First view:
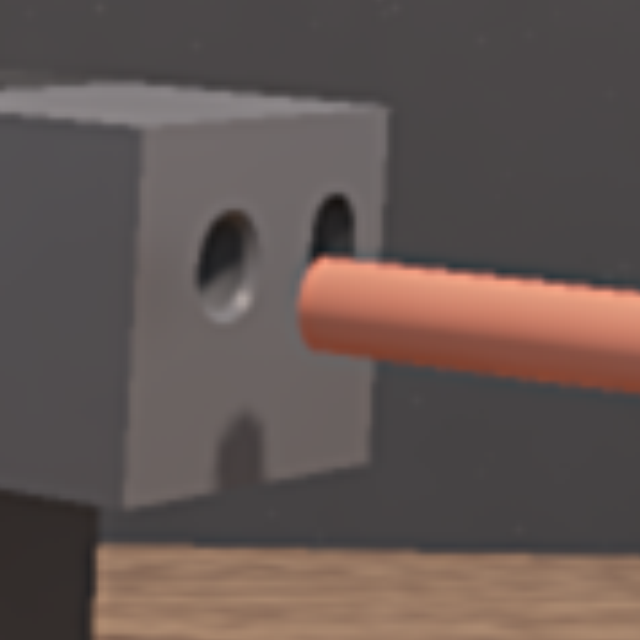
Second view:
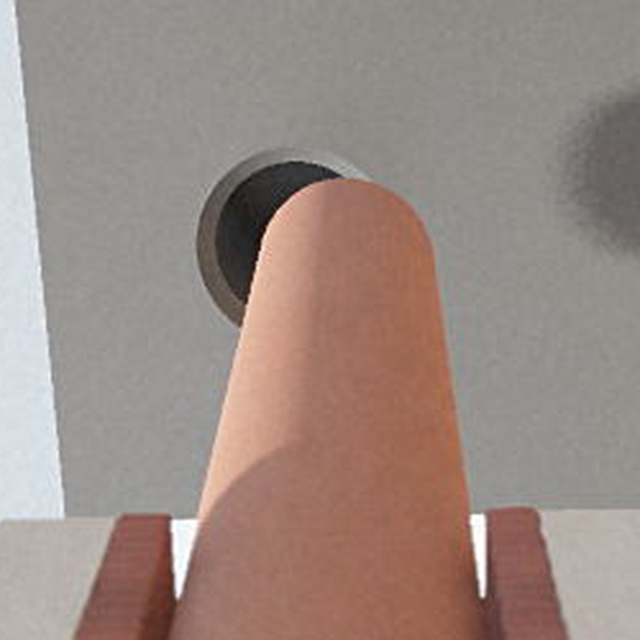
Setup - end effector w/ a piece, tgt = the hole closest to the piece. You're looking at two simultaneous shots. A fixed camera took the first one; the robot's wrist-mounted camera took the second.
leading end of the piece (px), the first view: (321, 305)
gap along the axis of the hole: 14.0 mm
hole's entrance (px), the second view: (297, 249)
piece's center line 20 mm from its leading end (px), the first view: (451, 321)
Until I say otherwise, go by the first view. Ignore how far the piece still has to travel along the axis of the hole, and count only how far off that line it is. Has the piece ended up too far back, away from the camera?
Yes
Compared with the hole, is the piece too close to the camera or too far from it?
Too far
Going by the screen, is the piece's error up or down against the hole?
The error is down on the screen.
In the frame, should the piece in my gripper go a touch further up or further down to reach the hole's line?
up
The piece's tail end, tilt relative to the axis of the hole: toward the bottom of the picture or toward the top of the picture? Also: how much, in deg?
0°
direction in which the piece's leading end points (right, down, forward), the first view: [-0.77, -0.11, 0.63]
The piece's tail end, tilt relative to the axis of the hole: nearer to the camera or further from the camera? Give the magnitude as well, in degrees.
3° further
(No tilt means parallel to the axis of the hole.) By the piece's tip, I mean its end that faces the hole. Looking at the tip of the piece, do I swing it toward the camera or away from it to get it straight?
Away
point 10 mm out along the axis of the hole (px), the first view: (290, 273)
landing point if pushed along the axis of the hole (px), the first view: (235, 294)
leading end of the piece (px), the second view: (347, 267)
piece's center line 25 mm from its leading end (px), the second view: (343, 353)
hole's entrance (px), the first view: (228, 266)
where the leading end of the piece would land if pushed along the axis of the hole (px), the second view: (348, 221)
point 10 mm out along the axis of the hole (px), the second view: (293, 282)
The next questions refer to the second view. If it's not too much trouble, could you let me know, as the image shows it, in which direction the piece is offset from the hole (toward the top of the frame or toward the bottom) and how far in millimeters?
Toward the top of the frame, 2.2 mm
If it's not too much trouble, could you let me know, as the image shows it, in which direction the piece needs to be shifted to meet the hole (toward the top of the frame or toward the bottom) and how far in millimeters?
Toward the bottom of the frame, 2.2 mm
